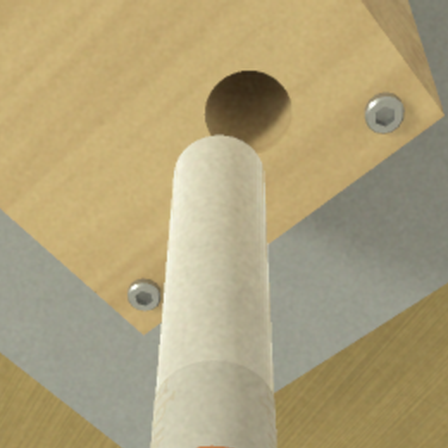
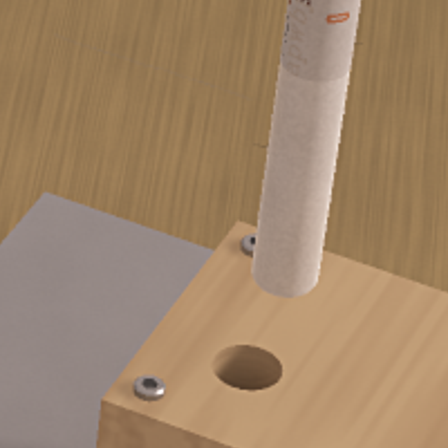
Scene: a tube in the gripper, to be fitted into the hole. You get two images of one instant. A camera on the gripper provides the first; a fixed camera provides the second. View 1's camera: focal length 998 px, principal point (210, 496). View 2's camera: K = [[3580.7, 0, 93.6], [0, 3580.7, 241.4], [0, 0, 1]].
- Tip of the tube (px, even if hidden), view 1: (219, 174)
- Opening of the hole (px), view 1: (248, 114)
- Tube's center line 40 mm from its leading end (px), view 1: (214, 406)
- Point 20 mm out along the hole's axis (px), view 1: (250, 195)
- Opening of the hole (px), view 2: (247, 367)
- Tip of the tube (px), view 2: (284, 278)
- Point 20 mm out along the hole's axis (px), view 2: (261, 265)
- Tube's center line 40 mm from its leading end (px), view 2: (315, 62)
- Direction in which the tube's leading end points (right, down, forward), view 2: [-0.08, 0.79, 0.60]
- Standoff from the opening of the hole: 17.6 mm
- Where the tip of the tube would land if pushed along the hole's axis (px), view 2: (271, 367)
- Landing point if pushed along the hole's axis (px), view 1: (220, 104)
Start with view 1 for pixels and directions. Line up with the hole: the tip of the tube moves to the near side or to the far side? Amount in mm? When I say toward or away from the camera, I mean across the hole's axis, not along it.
Far side, 1.3 mm
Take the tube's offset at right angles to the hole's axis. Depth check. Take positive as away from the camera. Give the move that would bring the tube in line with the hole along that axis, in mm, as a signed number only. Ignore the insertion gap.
+1.3
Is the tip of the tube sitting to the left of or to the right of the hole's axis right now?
Left
